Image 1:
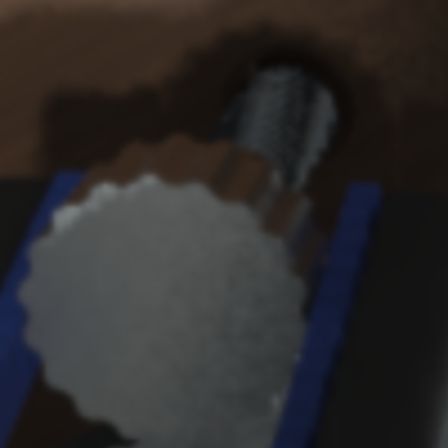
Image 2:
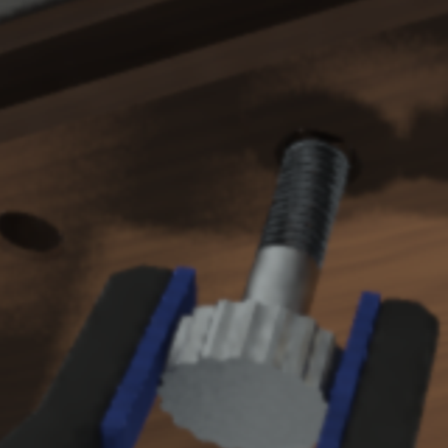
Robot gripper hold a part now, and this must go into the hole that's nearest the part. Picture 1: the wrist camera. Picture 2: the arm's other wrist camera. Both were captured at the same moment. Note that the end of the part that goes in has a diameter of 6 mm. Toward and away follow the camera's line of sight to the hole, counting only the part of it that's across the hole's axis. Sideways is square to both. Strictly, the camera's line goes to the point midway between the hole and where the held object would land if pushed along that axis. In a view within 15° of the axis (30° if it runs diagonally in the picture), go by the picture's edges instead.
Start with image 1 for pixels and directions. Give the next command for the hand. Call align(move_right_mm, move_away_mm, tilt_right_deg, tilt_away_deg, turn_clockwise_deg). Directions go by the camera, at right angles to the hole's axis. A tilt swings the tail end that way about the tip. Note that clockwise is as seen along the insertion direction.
align(-0.1, -0.1, 0, 0, 0)
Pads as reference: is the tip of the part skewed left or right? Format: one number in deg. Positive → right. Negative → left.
0.0
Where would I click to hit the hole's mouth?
(288, 107)
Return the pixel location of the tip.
(288, 111)
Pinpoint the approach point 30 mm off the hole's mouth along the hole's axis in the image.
(144, 341)
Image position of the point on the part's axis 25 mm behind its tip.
(173, 298)
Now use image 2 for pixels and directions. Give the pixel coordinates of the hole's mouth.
(318, 160)
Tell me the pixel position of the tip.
(317, 160)
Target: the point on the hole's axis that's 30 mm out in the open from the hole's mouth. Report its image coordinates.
(236, 445)
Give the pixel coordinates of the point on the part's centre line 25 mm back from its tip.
(251, 391)
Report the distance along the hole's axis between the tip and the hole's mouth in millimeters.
0.1 mm
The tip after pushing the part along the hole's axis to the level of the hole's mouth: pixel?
(318, 158)
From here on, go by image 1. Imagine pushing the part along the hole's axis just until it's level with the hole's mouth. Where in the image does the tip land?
(288, 110)
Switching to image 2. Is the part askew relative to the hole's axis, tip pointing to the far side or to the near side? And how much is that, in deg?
0.0°
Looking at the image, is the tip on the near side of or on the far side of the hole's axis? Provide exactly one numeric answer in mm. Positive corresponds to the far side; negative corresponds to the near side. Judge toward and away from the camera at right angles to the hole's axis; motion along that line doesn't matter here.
-0.2
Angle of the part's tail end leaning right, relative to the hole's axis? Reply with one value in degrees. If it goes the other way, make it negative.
0.0
